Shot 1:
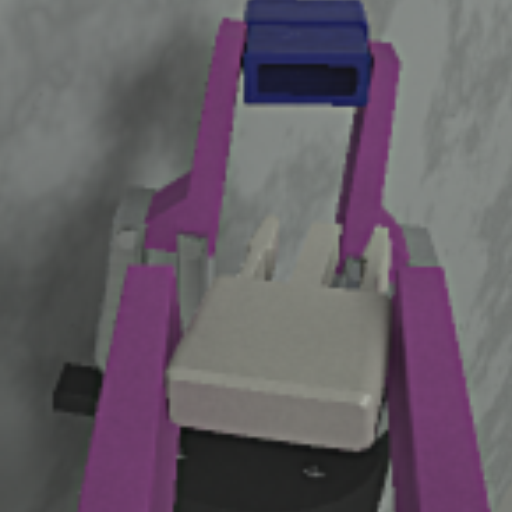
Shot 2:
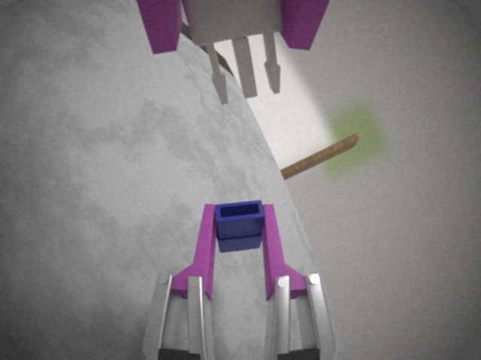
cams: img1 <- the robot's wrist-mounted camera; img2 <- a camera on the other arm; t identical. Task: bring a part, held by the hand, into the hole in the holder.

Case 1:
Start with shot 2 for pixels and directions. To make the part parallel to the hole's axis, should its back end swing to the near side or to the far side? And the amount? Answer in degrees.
far side, 2.1 deg

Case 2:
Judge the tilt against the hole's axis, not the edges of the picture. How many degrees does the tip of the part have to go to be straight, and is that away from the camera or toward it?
2.1°, toward the camera

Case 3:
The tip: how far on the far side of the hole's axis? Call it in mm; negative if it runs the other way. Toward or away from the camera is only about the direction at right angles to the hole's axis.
-1.0

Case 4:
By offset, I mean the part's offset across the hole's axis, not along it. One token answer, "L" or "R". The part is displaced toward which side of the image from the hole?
R

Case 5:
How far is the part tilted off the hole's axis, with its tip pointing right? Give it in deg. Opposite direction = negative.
11.1

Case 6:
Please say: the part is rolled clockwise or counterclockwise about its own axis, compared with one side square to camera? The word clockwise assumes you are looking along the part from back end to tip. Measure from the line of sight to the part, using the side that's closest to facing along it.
counterclockwise

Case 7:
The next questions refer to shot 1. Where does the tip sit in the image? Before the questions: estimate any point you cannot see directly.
(326, 238)

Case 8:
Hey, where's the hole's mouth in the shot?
(306, 80)

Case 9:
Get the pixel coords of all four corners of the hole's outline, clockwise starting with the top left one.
(255, 64), (358, 65), (357, 95), (255, 94)

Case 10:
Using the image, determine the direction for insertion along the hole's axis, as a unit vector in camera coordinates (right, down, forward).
[-0.02, -0.37, 0.93]

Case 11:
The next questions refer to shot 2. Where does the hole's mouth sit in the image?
(239, 210)

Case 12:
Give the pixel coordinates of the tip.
(249, 94)

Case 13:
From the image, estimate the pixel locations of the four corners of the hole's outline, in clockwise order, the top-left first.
(219, 207), (257, 203), (260, 213), (220, 217)

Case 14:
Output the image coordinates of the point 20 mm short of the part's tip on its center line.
(238, 34)

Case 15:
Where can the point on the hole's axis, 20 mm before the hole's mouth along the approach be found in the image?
(240, 187)

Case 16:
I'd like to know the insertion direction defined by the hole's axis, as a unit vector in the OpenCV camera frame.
[-0.02, 0.67, 0.74]

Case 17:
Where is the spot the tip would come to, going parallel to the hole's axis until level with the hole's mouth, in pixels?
(243, 211)

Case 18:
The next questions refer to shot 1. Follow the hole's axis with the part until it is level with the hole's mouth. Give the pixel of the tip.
(315, 86)
